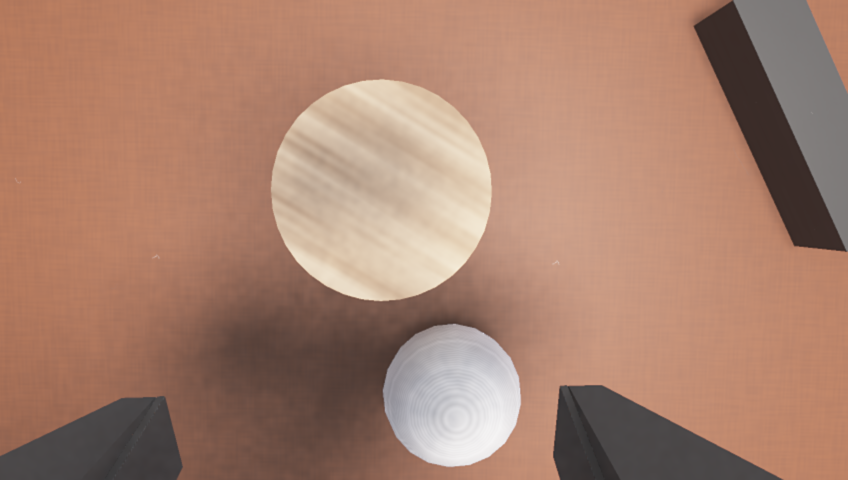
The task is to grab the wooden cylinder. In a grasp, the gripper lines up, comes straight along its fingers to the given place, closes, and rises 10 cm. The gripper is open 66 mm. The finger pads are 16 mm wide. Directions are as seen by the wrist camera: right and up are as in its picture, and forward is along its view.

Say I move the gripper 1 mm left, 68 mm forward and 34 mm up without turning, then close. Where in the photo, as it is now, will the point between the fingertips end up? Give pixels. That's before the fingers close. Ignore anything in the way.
[387, 234]

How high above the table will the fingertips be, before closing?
49 mm

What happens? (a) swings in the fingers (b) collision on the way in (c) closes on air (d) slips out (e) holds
e
